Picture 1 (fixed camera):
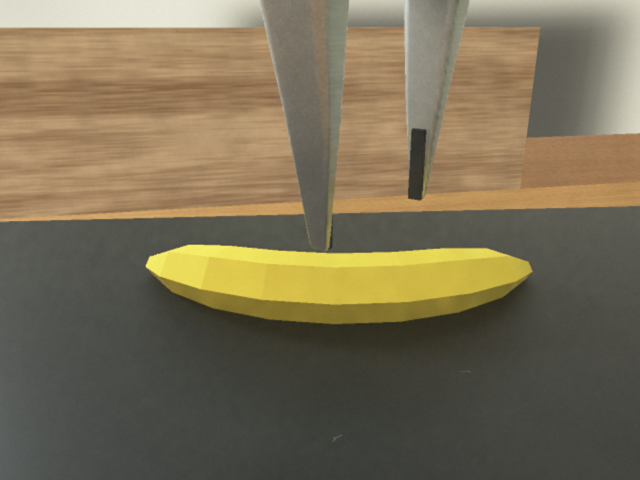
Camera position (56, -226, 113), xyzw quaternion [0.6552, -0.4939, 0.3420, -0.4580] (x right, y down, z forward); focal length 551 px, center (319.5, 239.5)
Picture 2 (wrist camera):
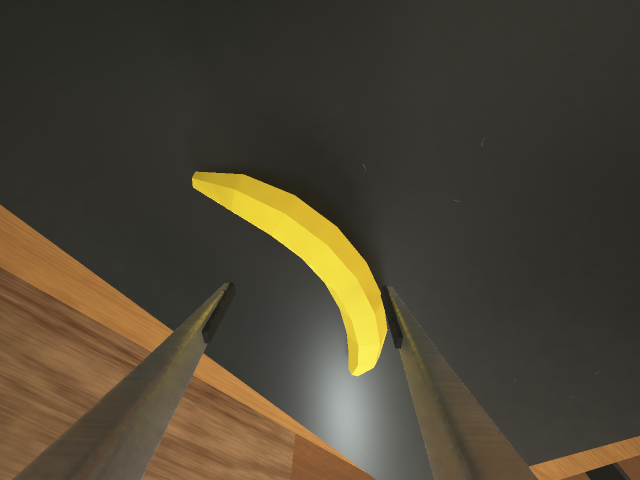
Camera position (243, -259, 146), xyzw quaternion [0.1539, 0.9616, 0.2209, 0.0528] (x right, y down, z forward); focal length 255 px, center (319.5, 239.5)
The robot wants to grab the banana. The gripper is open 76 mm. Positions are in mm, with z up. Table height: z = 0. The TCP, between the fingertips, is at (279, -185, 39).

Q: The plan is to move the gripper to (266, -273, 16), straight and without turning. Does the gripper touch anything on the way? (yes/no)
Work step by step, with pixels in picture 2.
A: Path of the gripper's tip: (307, 288) to (271, 101)
Height above the table: 39 mm to 16 mm
Nothing is in the way.
Answer: no
